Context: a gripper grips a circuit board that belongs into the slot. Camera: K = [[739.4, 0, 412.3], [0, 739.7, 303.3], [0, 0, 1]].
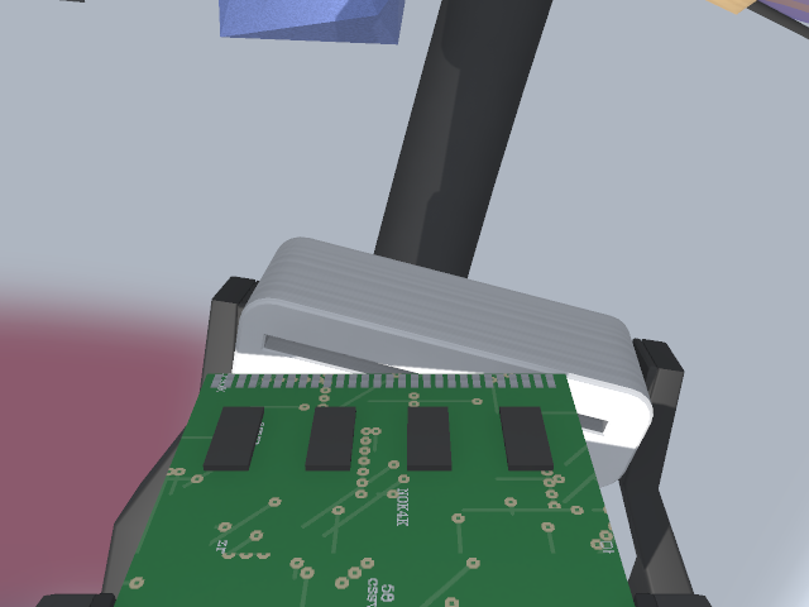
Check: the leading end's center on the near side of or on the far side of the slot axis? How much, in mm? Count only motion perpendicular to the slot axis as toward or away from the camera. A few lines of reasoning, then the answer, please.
Leading end at [386, 376], slot at [436, 386]
Gap along the axis ≈ 2.7 mm
Pushed straight in, it lands at [388, 367]
Its miss has a component of 10.9 px to the near side
Scale that way ≈ 4.84 px/mm
Offset = 10.9 / 4.84 = 2.3 mm
So: Near side, 2.3 mm
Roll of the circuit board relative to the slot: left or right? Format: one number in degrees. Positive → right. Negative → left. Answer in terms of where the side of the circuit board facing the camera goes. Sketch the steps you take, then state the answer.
Across its leading end, its midline runs from [213, 376] to [559, 376]
Matched to the slot, that would run from [213, 342] to [550, 408]
So it's rolled about 14° left
So: -14
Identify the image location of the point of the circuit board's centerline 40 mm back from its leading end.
[376, 578]
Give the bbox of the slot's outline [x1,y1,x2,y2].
[263, 336, 608, 434]
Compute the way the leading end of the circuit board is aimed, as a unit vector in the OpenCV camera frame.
[0.00, -0.51, 0.86]
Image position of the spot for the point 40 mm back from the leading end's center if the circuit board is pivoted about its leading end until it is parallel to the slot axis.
[346, 573]
